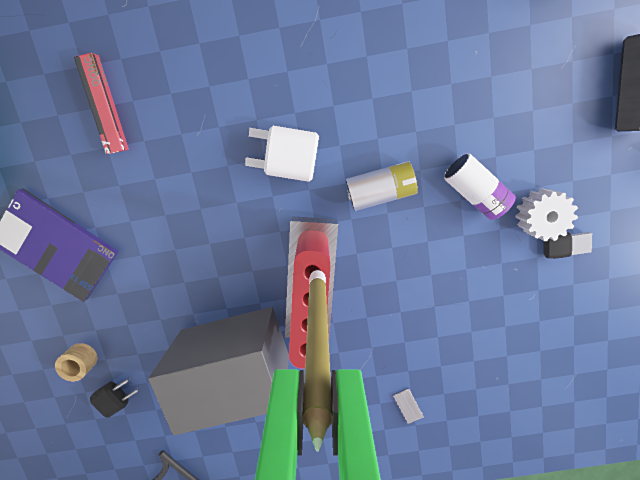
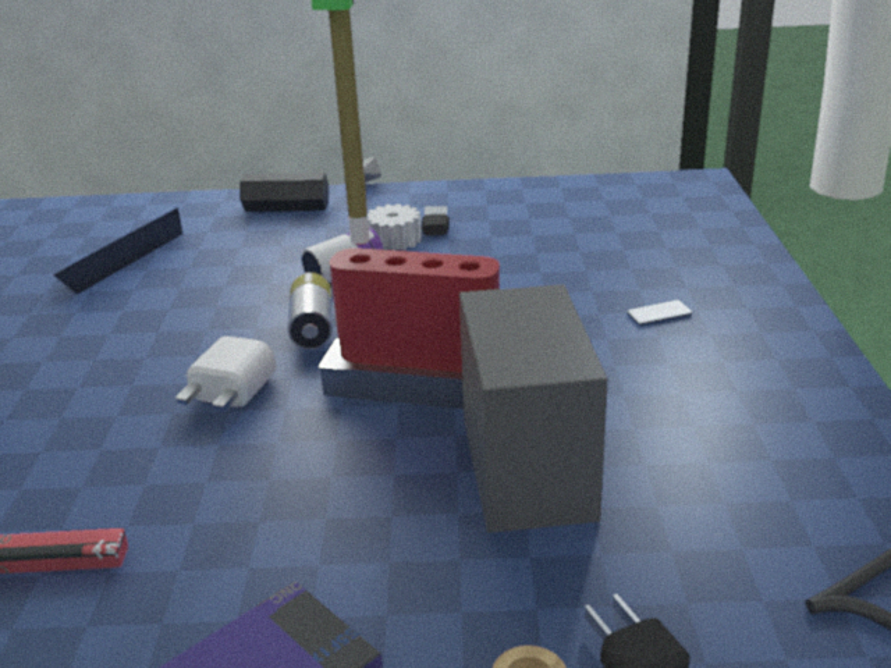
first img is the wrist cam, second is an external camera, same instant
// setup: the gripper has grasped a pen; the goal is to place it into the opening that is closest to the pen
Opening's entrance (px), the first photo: (312, 272)
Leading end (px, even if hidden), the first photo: (317, 277)
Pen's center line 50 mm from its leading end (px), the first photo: (317, 310)
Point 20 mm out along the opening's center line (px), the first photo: (311, 283)
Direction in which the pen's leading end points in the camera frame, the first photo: [0.00, -0.28, 0.96]
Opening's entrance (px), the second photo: (360, 258)
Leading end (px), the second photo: (360, 241)
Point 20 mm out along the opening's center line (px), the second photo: (356, 223)
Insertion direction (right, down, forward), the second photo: [0.04, 0.86, 0.50]
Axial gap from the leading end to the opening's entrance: 8.2 mm
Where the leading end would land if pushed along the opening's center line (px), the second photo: (361, 255)
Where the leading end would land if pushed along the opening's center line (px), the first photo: (317, 273)
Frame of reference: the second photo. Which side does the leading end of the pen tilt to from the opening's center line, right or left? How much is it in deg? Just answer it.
0°
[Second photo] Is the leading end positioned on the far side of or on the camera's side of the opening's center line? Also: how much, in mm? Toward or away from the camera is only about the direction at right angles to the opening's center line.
Far side, 3.4 mm
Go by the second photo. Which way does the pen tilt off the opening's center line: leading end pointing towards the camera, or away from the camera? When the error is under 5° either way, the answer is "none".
none
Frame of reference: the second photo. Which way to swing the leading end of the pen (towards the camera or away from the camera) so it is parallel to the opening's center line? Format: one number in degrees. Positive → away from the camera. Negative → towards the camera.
0
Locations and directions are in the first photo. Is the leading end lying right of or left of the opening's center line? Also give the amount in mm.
Right, 3.5 mm
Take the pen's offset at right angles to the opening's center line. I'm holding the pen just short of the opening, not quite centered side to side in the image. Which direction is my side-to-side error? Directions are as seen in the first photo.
Rightward.
